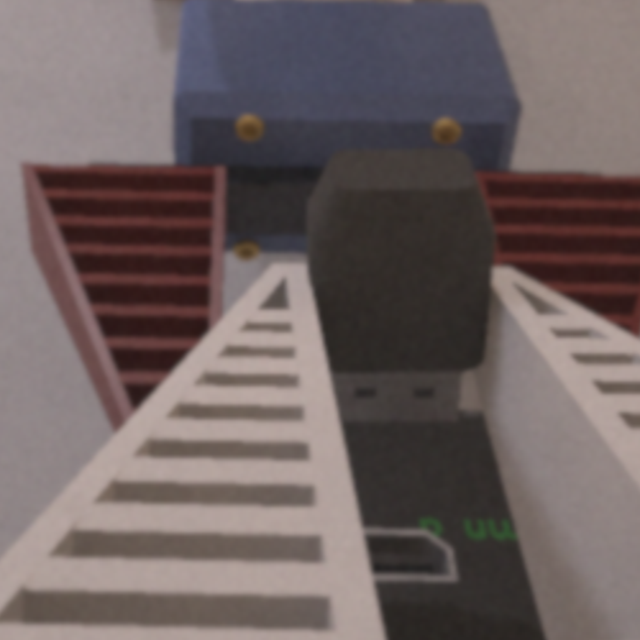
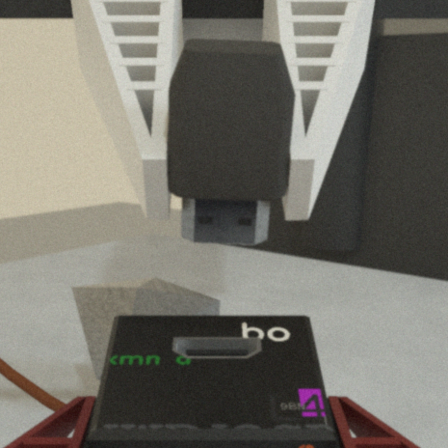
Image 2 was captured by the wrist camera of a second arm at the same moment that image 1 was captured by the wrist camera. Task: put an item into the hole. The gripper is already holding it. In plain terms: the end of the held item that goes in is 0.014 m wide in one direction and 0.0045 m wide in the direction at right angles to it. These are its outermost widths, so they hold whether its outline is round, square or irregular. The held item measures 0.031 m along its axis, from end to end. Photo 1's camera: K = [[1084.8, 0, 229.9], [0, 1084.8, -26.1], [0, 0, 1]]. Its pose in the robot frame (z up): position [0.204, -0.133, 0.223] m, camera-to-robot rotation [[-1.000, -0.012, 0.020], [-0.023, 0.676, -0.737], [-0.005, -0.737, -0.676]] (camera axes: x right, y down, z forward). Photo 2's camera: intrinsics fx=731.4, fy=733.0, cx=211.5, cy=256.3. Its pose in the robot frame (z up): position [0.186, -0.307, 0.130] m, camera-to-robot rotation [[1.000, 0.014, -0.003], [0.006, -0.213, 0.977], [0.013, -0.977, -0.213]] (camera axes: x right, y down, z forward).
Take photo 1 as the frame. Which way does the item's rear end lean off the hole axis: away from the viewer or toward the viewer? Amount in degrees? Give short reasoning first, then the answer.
If it were straight, the item would be seen about 43° from end-on
It's seen about 45° from end-on
Its rear end leans 45 - 43 = 2° away from the viewer, so its tip points toward the viewer
Final answer: 2° away

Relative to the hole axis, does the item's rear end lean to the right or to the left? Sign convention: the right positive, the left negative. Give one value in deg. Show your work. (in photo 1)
Tip at [390, 406]
30 mm back along its center line: [401, 177]
If it were straight, that would be at [414, 186]
The difference has a component of 14.3 px to the left
At about 10.39 px/mm, that's 14.3 / 10.39 = 1.4 mm
Its rear end leans asin(1.4 / 30) = 3° that way, so its tip points to the right
Final answer: -3

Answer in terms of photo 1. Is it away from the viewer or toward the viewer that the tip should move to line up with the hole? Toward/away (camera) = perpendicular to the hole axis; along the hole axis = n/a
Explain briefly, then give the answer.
Photo 1: tip at [390, 406], hole at [385, 554]
Photo 2: tip at [223, 237], hole at [217, 347]
Let g be the gap along the axis, d the offset away from photo 1's camera, and s the offset to the right in photo 1
s ≈ -1.3 mm
In photo 1 it looks 14.3 mm out along the axis: 0.59 g + 0.81 d + 0.01 s = 14.3
In photo 2 it looks 17.8 mm out along the axis: 0.82 g - 0.57 d + 0.12 s = 17.8
Solving: g = 22.7 mm, d = 1.1 mm
Final answer: Toward
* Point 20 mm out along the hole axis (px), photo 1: [399, 434]
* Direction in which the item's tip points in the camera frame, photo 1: [0.02, 0.91, 0.41]
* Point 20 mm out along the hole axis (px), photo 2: [217, 249]
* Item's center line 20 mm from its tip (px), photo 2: [230, 120]
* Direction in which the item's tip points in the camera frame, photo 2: [-0.04, 0.86, 0.51]
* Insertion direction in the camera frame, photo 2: [0.00, 0.88, 0.47]
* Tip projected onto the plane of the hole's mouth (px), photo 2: [222, 352]
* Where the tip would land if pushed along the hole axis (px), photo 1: [375, 543]

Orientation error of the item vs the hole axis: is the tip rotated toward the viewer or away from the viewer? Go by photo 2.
Away
